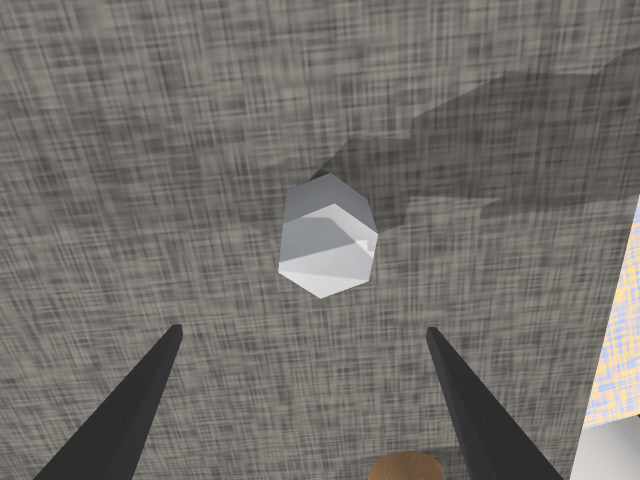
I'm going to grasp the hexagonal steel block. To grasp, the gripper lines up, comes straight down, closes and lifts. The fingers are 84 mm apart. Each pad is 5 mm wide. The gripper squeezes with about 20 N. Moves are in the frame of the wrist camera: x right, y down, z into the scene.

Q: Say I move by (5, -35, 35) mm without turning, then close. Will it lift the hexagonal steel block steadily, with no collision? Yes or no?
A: Yes

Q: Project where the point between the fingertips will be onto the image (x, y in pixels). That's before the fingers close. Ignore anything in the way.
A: (319, 231)

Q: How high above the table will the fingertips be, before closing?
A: 22 mm

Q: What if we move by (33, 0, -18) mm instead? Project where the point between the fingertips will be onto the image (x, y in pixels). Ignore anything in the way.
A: (413, 342)

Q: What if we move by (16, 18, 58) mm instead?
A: (343, 344)

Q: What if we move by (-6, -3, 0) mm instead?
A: (289, 321)

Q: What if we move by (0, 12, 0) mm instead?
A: (305, 366)

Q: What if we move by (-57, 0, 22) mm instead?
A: (163, 319)

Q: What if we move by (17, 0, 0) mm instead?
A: (355, 330)

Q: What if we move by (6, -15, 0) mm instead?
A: (323, 288)

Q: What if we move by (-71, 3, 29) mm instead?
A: (133, 322)
